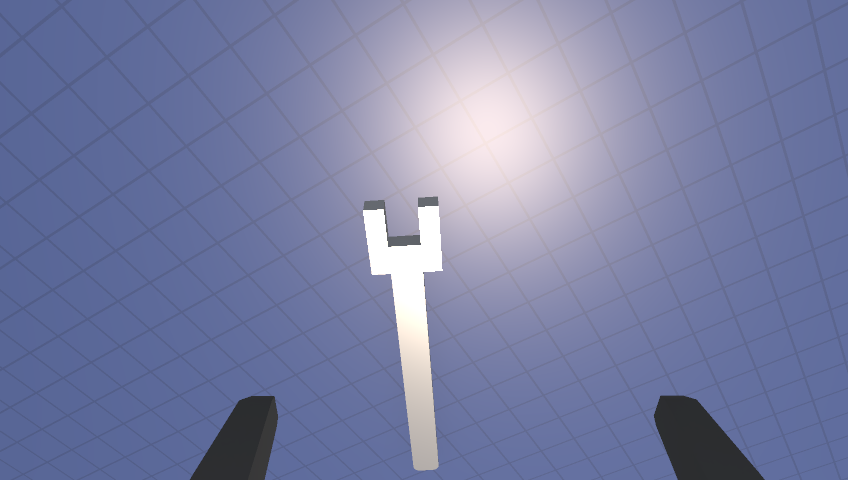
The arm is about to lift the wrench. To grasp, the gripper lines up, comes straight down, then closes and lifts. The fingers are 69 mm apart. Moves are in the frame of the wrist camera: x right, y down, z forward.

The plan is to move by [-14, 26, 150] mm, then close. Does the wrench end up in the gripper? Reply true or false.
false

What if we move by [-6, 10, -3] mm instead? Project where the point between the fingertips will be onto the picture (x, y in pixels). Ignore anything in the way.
[437, 465]

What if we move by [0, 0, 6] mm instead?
[465, 397]

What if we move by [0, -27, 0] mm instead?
[467, 256]

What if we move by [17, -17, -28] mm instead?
[610, 342]
